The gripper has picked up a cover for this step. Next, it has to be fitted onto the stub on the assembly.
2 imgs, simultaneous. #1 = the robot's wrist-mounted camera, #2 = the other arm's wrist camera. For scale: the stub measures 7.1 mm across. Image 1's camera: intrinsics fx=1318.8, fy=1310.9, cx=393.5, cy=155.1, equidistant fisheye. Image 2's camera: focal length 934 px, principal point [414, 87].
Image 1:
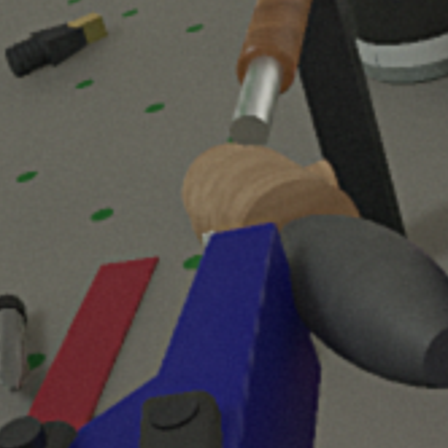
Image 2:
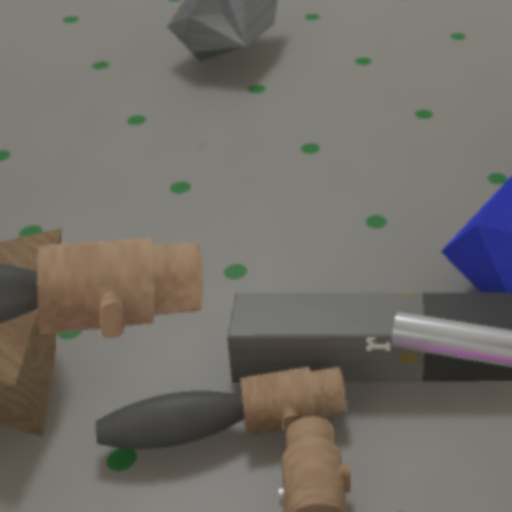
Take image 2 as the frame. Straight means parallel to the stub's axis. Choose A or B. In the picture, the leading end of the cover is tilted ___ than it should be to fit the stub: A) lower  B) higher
B
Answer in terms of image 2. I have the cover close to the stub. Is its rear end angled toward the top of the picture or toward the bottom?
Bottom
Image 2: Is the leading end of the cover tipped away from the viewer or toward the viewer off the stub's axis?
Away
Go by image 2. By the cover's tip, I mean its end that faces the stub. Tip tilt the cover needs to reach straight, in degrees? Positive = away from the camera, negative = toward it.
-25°
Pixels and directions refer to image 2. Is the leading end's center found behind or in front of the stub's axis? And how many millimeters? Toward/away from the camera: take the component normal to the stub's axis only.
In front, 9.7 mm
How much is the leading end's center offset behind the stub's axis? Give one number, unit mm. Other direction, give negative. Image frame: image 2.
-9.7
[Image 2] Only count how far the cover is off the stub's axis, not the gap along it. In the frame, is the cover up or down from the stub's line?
It's up from the line in the frame.
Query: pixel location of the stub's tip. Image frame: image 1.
[249, 132]
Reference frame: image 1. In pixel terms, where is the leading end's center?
[227, 189]
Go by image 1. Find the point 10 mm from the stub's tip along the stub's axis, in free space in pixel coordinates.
[242, 158]
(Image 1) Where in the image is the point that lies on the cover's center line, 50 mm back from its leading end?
[363, 290]
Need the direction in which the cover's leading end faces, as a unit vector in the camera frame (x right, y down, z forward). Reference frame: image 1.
[-0.42, -0.20, 0.88]
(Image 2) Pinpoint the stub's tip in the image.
[395, 329]
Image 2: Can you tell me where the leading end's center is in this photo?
[199, 276]
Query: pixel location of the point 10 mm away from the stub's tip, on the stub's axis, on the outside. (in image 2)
[348, 321]
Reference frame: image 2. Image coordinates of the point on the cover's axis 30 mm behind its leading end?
[41, 289]
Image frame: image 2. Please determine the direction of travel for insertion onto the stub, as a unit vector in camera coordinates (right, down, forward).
[0.98, 0.12, -0.15]
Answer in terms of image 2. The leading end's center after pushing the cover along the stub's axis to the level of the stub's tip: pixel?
[391, 307]
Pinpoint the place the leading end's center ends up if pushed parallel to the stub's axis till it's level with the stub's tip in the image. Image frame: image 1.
[257, 79]
